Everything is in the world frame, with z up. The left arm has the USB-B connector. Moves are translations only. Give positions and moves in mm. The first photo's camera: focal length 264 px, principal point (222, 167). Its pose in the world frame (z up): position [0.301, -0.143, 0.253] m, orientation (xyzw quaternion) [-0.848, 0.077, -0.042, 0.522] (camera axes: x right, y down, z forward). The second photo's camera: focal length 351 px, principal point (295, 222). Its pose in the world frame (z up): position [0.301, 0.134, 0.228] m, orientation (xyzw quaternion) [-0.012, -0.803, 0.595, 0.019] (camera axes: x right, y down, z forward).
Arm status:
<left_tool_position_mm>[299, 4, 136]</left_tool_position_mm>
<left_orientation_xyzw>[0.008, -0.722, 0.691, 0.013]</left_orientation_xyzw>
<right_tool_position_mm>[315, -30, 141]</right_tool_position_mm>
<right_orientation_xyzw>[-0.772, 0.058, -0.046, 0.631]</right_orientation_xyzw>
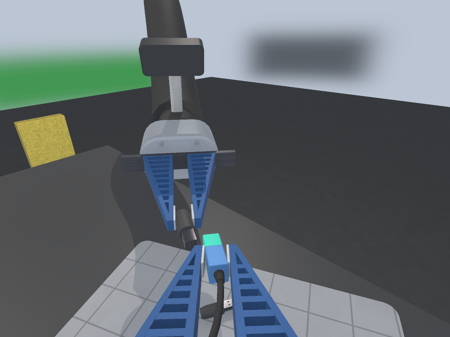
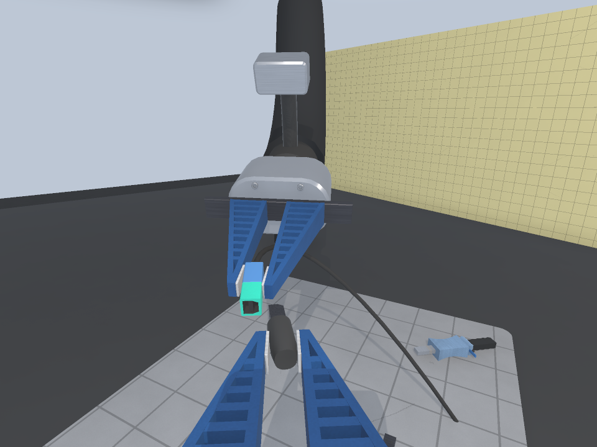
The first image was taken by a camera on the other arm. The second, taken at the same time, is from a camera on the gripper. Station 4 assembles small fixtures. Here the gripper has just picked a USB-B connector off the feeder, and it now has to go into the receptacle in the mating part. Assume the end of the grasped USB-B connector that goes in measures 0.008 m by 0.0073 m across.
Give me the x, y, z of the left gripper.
[299, 4, 136]
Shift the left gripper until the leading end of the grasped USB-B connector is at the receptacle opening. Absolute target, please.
[311, 3, 138]
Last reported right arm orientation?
[-0.772, 0.058, -0.046, 0.631]
